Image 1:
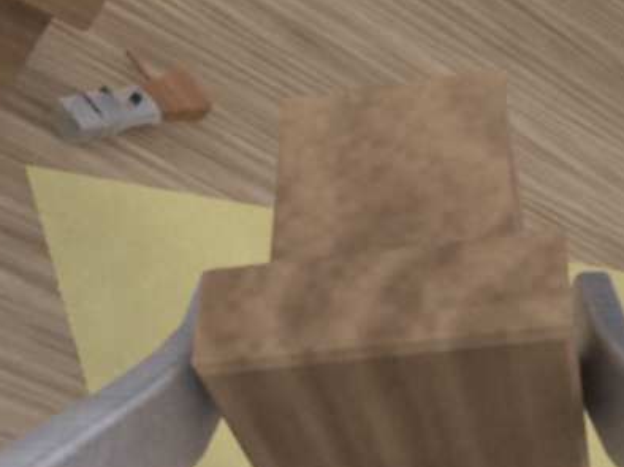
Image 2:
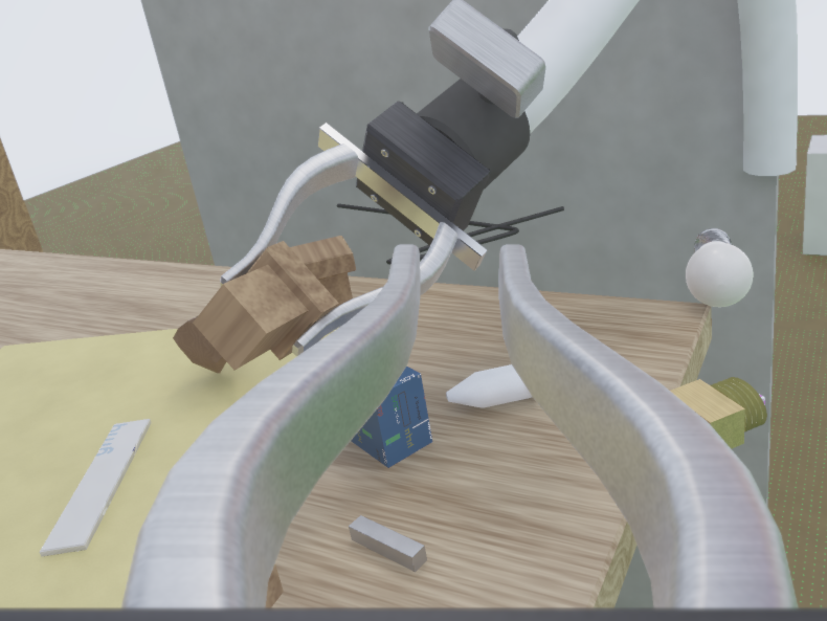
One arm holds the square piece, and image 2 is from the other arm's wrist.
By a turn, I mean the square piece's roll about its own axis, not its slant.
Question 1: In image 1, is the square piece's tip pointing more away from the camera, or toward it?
Away

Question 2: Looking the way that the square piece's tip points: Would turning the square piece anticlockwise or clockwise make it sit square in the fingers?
Clockwise

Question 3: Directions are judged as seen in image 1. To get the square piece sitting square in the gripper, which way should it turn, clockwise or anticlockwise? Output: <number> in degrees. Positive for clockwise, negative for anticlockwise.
10

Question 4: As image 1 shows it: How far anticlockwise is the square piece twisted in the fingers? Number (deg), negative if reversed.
10
